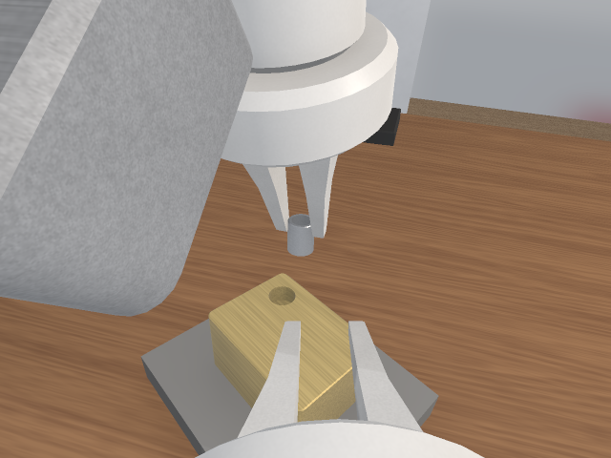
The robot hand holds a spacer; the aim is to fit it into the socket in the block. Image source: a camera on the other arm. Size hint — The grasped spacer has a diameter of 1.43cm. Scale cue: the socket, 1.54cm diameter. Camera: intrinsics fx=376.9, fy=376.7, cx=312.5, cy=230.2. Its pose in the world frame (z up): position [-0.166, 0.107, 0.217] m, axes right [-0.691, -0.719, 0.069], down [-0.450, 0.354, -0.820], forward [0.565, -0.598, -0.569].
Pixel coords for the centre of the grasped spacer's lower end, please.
(300, 248)
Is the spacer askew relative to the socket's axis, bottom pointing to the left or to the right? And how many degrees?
right, 1°
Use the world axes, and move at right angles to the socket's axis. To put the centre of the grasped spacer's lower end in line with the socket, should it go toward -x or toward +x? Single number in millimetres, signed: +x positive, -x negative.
2
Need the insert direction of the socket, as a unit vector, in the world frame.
[0.00, 0.00, -1.00]
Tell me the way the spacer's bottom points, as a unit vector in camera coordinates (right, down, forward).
[-0.05, 0.85, 0.52]
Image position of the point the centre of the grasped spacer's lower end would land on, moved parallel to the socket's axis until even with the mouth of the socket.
(297, 289)
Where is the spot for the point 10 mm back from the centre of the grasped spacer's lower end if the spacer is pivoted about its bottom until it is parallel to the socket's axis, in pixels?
(301, 233)
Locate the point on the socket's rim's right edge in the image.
(295, 296)
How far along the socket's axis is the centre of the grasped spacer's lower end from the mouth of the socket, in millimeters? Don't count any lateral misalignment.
31 mm
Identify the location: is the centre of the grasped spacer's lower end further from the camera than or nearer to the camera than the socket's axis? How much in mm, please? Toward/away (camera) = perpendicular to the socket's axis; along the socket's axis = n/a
further, 5 mm
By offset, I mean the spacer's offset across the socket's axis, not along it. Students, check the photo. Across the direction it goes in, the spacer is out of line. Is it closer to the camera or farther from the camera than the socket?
Farther
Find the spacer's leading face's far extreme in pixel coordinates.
(300, 241)
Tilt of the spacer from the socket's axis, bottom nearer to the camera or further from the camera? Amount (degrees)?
nearer, 3°
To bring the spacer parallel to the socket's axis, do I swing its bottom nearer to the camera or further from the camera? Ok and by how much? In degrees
further, 3°
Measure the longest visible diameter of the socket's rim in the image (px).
27 px
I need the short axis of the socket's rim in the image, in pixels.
19 px
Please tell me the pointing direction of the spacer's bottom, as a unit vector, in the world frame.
[-0.05, 0.03, -1.00]
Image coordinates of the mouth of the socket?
(282, 295)
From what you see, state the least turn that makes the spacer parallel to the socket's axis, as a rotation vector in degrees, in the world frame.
[-1, -3, 0]
